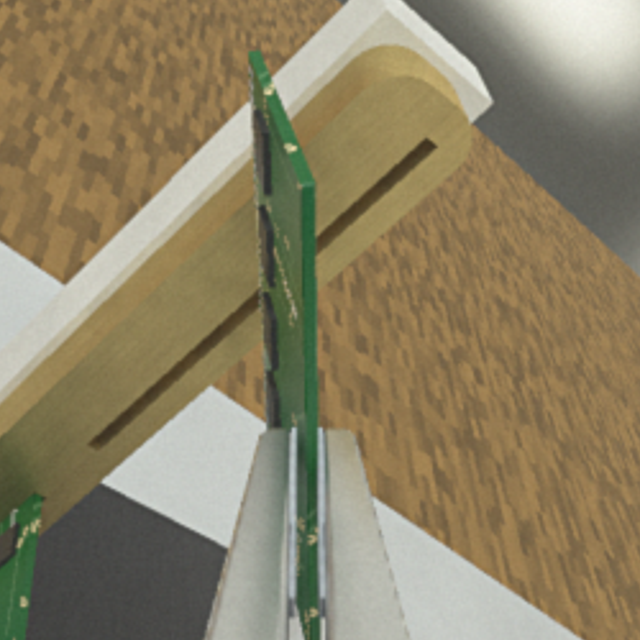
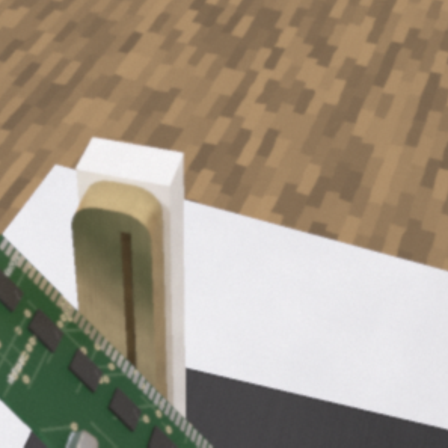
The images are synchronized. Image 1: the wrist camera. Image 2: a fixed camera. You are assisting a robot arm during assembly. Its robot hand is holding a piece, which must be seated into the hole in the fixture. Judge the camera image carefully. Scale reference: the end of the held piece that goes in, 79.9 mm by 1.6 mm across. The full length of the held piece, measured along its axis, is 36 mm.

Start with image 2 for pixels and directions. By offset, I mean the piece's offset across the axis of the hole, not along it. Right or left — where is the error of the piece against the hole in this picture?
Left

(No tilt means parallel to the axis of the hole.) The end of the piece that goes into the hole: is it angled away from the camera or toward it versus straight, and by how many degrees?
Away from the camera, 7°

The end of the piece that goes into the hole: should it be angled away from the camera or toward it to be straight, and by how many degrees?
Toward the camera, 7°

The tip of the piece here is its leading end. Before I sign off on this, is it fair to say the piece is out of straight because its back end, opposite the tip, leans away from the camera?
No

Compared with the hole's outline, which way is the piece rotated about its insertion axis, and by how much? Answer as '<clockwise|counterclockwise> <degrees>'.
counterclockwise 44

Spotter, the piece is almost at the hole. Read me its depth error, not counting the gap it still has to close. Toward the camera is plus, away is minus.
+5.8 mm

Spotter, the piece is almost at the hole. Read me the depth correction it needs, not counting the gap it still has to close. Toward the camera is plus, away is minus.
-5.8 mm

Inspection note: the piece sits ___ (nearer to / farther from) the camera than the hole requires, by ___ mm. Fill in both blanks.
Nearer to, 5.8 mm
